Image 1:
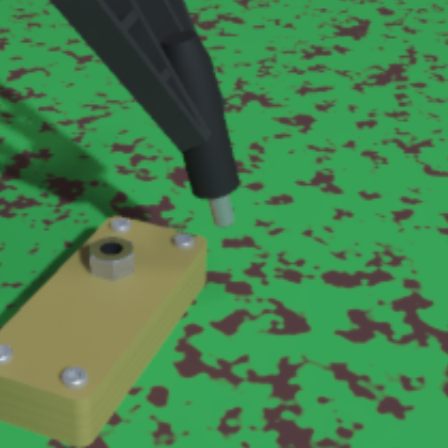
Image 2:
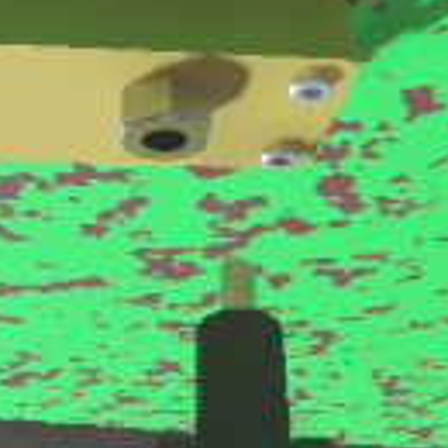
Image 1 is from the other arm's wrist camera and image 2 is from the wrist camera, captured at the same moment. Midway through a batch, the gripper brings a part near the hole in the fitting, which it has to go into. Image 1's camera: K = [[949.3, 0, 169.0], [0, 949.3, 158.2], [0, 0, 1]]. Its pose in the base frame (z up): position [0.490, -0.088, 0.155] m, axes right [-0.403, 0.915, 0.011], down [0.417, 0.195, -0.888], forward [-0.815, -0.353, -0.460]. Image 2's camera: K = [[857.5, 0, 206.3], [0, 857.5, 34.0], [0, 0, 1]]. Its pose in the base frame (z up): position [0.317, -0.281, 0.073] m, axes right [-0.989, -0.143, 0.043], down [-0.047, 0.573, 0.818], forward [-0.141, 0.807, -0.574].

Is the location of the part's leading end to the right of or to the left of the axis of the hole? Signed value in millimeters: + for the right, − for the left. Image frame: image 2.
9
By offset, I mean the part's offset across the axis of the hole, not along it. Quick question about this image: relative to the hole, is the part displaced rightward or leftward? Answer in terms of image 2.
It's displaced rightward.
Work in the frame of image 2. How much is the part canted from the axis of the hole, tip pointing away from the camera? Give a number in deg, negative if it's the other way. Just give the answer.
14
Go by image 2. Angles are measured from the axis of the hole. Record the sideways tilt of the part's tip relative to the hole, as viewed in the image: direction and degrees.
Right, 2°
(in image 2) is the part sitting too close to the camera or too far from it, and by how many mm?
too far from the camera, 28 mm
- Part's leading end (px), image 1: [224, 223]
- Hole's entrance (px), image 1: [111, 248]
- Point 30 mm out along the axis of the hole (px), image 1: [109, 144]
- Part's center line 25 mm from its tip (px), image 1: [203, 137]
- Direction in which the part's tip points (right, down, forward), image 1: [0.23, 0.87, 0.43]
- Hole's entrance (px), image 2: [165, 140]
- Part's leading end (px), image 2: [237, 264]
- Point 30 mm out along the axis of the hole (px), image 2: [169, 387]
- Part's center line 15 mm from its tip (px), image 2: [240, 358]
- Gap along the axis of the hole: 7 mm
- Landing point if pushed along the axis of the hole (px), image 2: [234, 222]
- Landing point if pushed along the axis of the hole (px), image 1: [223, 245]
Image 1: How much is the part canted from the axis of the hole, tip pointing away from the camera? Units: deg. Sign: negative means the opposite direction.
-1
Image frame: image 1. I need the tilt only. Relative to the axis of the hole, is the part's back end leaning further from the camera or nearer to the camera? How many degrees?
1° further
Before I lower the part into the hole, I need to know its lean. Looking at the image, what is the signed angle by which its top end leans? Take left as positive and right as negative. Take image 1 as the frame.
14°
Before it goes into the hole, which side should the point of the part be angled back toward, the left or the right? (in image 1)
It should be angled back toward the left.
